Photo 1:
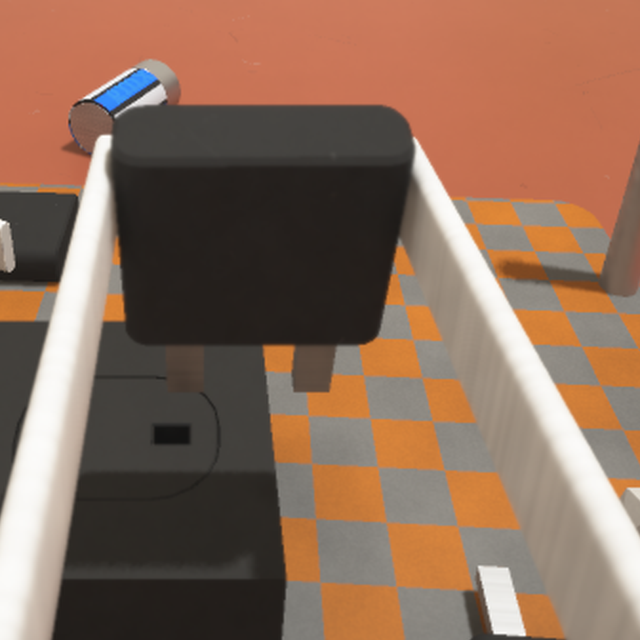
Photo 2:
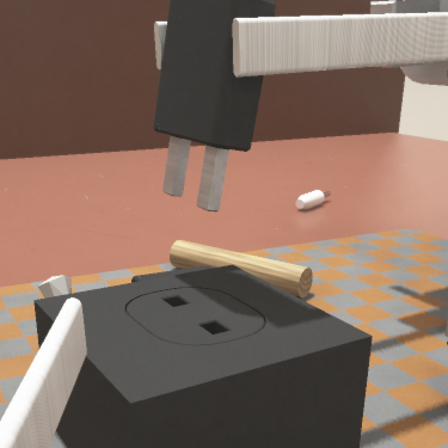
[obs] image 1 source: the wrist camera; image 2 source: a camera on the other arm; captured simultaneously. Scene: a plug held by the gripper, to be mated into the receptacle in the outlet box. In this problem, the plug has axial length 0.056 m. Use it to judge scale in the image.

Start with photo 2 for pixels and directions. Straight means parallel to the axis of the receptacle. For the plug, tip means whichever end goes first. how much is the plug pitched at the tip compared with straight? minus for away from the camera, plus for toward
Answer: +5°
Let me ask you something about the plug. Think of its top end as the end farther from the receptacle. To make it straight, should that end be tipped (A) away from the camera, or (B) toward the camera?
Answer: B
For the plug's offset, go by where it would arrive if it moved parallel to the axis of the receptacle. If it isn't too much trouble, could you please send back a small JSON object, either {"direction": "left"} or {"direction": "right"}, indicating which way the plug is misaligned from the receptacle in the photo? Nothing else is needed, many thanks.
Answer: {"direction": "left"}
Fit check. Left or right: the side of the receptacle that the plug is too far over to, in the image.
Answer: Left
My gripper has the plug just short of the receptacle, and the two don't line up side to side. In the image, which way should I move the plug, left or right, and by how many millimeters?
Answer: Right, 1.3 mm
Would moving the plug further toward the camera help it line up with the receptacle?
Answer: Yes
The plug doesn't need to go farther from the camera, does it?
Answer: No, it doesn't.
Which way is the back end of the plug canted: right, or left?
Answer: It's canted right.
